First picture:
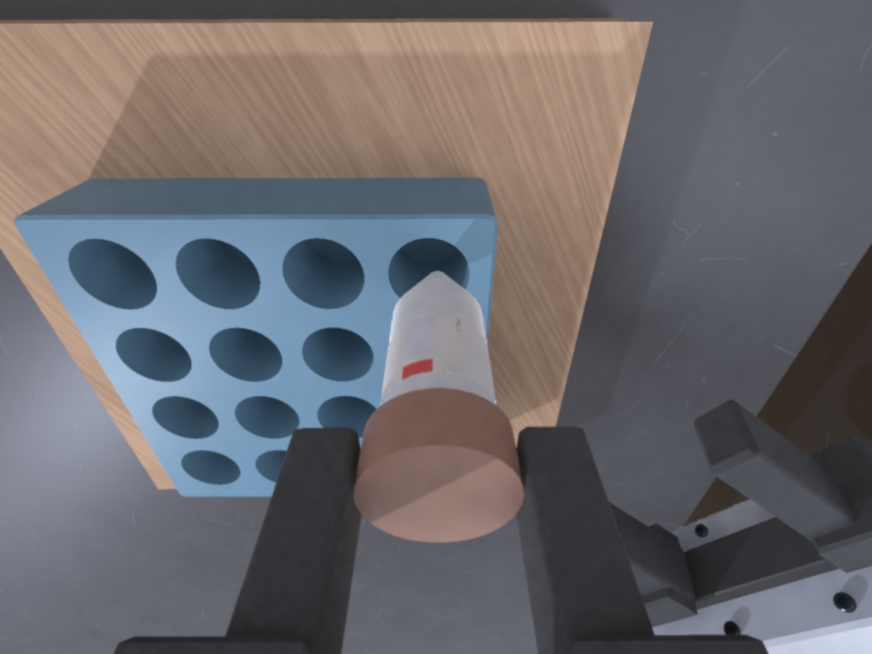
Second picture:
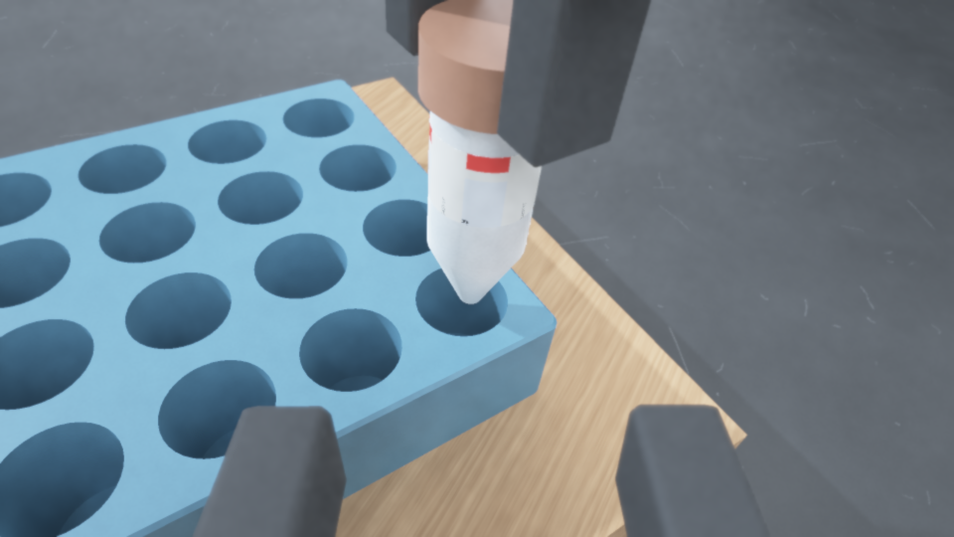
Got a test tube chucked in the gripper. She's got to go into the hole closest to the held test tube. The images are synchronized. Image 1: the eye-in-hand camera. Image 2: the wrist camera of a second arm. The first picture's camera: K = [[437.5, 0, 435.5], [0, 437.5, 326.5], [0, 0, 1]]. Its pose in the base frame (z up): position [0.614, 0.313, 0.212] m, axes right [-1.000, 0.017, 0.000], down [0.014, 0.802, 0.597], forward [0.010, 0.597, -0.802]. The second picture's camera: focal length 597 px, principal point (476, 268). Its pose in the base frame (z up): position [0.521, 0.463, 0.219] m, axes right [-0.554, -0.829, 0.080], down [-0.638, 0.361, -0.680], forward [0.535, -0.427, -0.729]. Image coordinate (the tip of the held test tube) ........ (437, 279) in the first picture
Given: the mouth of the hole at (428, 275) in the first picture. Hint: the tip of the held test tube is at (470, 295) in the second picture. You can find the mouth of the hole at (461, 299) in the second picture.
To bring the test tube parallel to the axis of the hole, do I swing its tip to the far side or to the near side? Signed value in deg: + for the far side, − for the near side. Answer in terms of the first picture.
0.0
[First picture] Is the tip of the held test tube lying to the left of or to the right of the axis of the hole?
right
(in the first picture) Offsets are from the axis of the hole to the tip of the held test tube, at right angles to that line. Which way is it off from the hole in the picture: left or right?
Right
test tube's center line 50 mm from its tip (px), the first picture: (438, 380)
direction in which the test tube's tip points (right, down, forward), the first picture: [0.00, -0.60, 0.80]
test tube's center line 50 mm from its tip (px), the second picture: (484, 162)
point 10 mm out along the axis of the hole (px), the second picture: (463, 277)
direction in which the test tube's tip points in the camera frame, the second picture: [-0.08, 0.68, 0.73]
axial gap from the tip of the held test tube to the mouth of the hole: 4.5 mm
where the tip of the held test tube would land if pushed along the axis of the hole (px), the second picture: (469, 304)
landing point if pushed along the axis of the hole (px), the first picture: (437, 273)
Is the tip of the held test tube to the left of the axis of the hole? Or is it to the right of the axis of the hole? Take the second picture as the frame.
right
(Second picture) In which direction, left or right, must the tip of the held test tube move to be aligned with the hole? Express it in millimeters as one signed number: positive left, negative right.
2.5
